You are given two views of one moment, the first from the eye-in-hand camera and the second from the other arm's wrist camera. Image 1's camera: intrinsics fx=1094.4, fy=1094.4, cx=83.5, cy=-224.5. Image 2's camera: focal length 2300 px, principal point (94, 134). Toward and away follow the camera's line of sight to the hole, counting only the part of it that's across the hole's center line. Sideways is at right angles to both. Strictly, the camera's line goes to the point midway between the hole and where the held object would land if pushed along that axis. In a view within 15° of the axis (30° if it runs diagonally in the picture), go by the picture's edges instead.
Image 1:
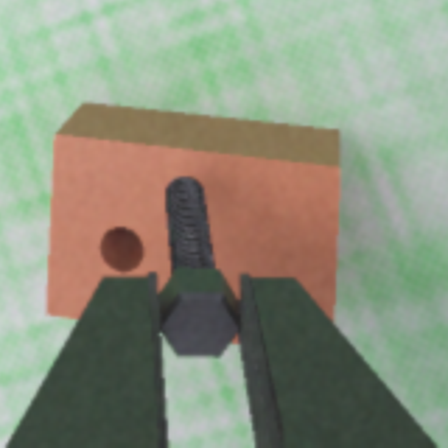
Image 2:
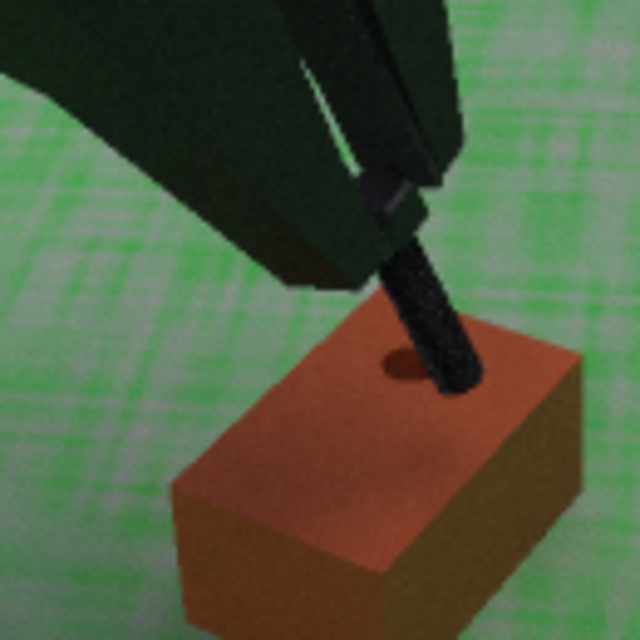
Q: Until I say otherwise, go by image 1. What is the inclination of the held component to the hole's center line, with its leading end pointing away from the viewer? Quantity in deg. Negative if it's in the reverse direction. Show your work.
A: Leading end at (184, 192)
10 mm back along its center line: (192, 261)
If it were straight, that would be at (169, 229)
The difference has a component of 19.9 px away from the viewer
At about 11.06 px/mm, that's 19.9 / 11.06 = 1.8 mm
Its rear end leans asin(1.8 / 10) = 10° that way, so its leading end points toward the viewer
Answer: -10
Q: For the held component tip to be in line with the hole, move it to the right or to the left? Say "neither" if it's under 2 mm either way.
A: Left
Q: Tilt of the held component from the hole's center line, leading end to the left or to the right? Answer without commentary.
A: Left
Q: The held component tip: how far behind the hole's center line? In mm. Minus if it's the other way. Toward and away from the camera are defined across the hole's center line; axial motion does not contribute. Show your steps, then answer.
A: Image 1: leading end at (184, 192), hole at (121, 249)
Image 2: leading end at (460, 378), hole at (410, 364)
Let g be the gap along the axis, d the offset away from image 1's camera, and s the offset to the right in image 1
s ≈ 3.3 mm
In image 1 it looks -7.5 mm out along the axis: 0.4 g + 0.92 d - 0.03 s = -7.5
In image 2 it looks -1.2 mm out along the axis: 0.79 g + 0.5 d - 0.35 s = -1.2
Solving: g = 6.9 mm, d = -11.1 mm
Answer: -11.1
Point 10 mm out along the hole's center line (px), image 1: (102, 289)
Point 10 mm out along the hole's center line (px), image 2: (405, 261)
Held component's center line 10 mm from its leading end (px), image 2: (409, 279)
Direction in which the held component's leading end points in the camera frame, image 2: [0.44, 0.77, 0.46]
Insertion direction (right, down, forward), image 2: [0.11, 0.85, 0.52]
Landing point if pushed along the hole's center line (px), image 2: (463, 449)
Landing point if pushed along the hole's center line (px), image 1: (192, 171)
